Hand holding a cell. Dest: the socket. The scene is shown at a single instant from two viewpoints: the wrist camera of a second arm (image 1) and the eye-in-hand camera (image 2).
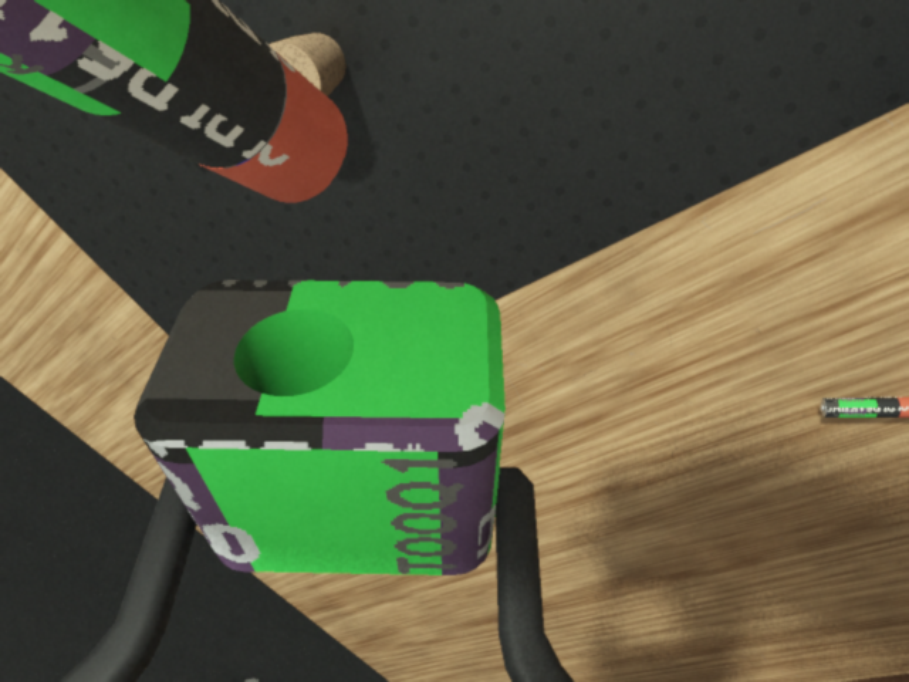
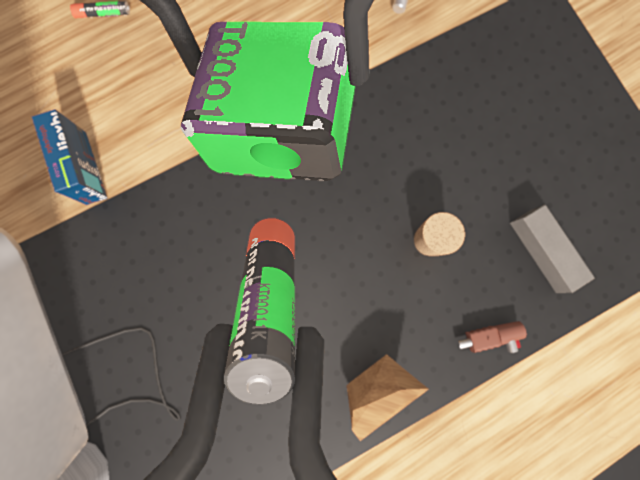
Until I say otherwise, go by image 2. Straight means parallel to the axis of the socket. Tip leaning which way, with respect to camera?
Away from the camera.
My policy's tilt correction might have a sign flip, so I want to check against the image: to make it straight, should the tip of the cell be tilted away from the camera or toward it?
The tip should be tilted toward the camera.
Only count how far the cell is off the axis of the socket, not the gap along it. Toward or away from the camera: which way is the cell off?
Away from the camera
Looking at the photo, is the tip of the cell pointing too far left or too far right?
It's pointing too far left.
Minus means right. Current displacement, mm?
-3.0 mm
